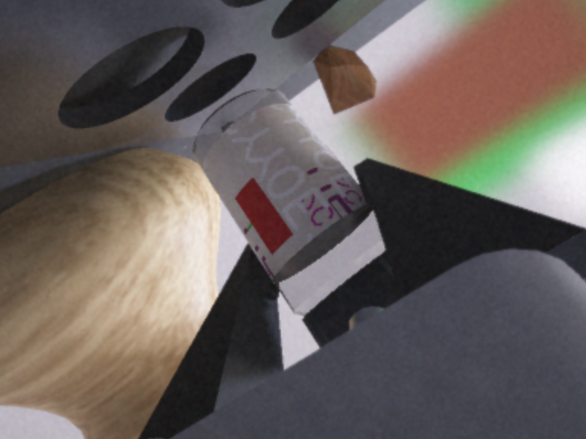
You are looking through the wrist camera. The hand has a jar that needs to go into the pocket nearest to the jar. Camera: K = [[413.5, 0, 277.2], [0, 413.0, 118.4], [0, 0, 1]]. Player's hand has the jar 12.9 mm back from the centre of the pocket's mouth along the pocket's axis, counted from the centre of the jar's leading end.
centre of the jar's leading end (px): (237, 123)
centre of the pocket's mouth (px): (212, 88)
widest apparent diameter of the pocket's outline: 111 px
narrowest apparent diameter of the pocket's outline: 29 px
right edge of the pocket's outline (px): (256, 57)
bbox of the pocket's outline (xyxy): [164, 53, 256, 121]
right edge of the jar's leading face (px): (275, 96)
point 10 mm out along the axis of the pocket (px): (232, 115)
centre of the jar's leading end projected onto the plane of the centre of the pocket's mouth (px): (212, 88)
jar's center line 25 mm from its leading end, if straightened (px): (289, 194)
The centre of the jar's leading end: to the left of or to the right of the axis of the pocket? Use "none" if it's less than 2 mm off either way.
none
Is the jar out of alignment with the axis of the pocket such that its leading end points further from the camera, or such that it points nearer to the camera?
further
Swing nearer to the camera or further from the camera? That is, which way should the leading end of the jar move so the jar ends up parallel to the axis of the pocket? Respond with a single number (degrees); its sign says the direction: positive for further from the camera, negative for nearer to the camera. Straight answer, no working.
-19
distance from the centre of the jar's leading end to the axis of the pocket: 0.1 mm
